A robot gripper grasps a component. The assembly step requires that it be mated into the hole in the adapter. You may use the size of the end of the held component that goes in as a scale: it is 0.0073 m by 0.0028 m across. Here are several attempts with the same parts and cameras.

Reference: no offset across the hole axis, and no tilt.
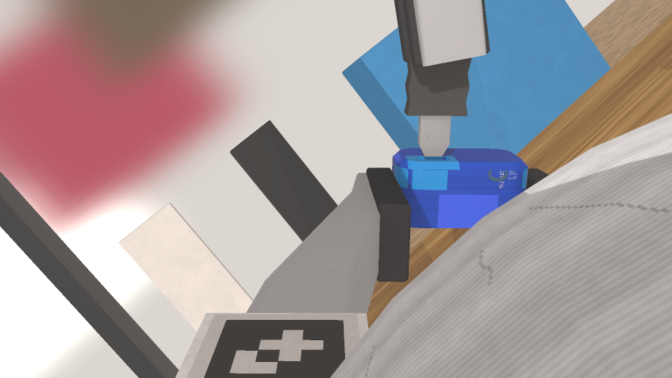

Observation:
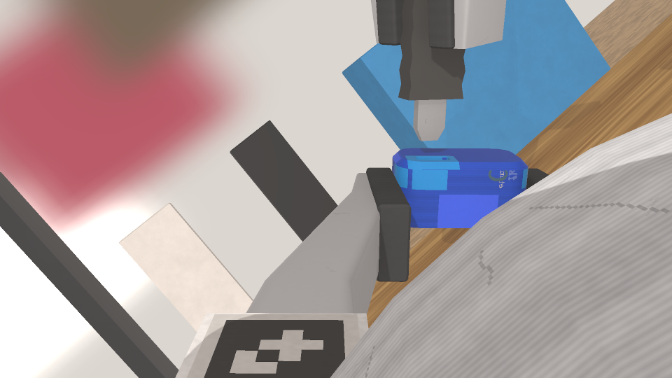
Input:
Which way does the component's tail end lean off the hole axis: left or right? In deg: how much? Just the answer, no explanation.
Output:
0°
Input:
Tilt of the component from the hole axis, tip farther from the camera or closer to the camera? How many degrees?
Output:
0°
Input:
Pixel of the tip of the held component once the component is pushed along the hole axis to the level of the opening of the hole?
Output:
(427, 156)
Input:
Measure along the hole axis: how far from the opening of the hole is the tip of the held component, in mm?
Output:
4.2 mm

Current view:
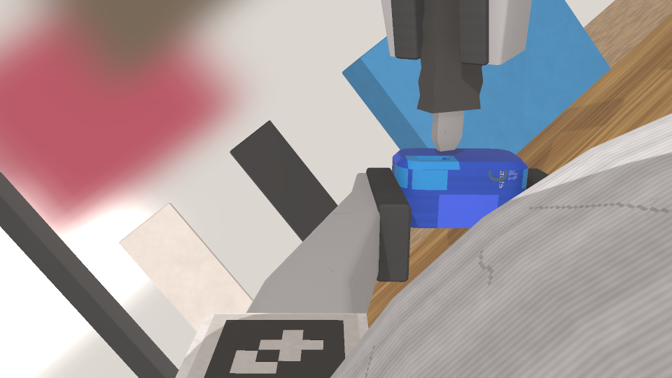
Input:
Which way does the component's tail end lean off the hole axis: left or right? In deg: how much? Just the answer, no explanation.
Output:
0°
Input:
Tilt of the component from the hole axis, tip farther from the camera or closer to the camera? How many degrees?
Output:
3° farther
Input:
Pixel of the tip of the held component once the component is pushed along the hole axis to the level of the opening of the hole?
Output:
(445, 156)
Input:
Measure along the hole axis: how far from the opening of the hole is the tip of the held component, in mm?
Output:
1.7 mm

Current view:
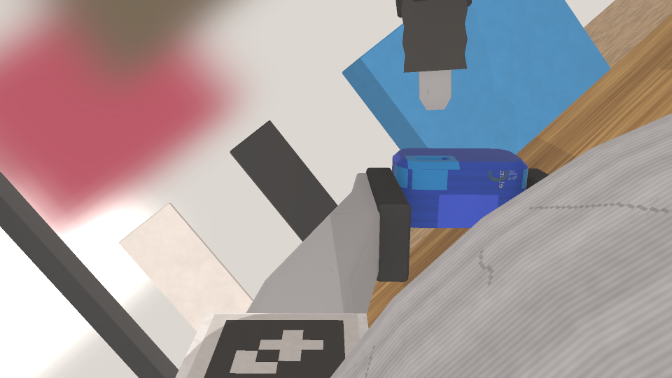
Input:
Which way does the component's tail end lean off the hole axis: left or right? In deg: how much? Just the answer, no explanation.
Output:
4° left
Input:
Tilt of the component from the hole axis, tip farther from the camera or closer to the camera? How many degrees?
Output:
13° farther
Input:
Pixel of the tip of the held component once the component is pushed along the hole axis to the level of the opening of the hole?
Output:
(432, 158)
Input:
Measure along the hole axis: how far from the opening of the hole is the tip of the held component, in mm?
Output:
12.0 mm

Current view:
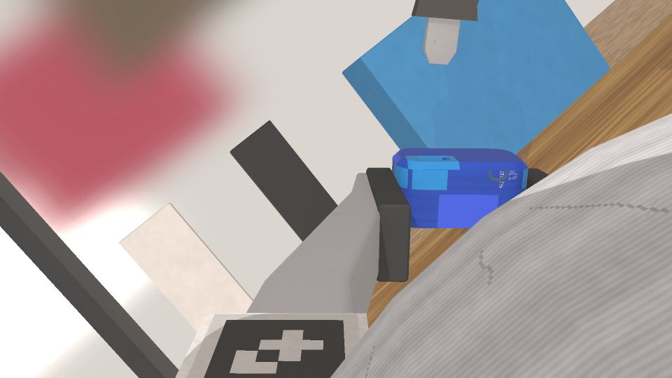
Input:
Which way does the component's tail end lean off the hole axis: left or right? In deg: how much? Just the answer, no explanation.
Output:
4° right
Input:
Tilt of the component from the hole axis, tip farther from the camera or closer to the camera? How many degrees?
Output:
2° farther
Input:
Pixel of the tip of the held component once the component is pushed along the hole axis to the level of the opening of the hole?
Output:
(432, 158)
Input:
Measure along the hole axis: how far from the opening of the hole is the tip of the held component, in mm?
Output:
22.4 mm

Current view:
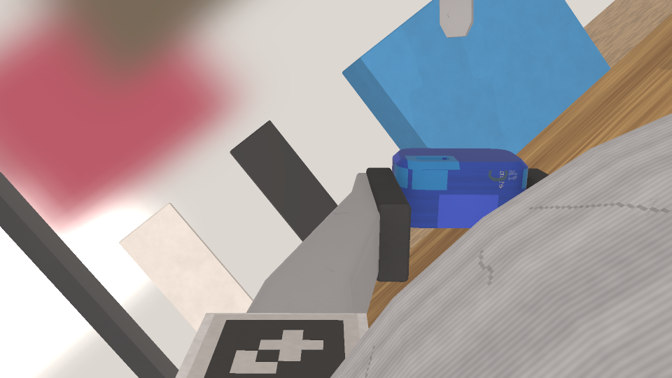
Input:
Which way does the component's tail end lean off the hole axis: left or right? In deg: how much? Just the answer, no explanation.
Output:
4° left
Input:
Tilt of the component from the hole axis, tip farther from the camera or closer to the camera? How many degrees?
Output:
5° closer
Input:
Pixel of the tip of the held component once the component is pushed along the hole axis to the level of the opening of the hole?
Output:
(449, 157)
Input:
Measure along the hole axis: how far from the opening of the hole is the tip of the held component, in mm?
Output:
28.4 mm

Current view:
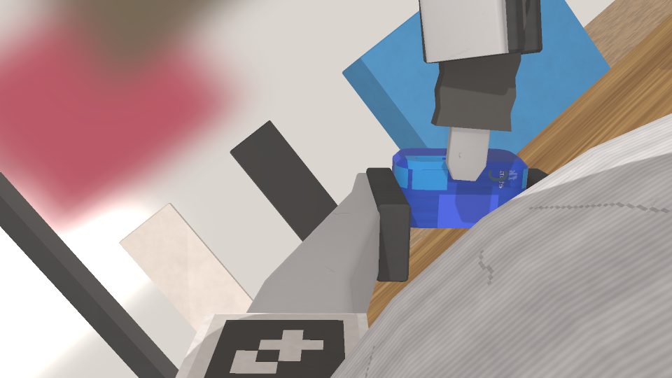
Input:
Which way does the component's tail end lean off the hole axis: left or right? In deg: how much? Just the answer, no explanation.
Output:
3° right
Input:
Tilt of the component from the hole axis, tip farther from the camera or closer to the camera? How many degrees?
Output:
5° closer
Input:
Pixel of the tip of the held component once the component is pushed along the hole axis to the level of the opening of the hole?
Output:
(462, 189)
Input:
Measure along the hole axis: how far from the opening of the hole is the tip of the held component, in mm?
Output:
2.1 mm

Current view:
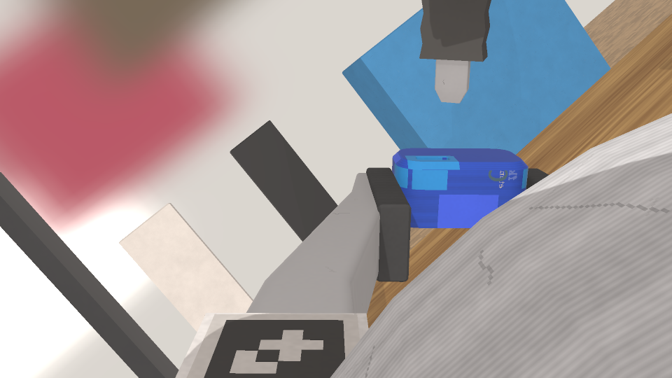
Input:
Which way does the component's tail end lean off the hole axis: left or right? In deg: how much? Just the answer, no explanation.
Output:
0°
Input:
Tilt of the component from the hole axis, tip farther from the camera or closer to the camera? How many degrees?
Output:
8° farther
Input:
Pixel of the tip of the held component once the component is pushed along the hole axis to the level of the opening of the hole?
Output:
(447, 161)
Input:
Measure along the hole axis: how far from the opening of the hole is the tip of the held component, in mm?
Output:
14.1 mm
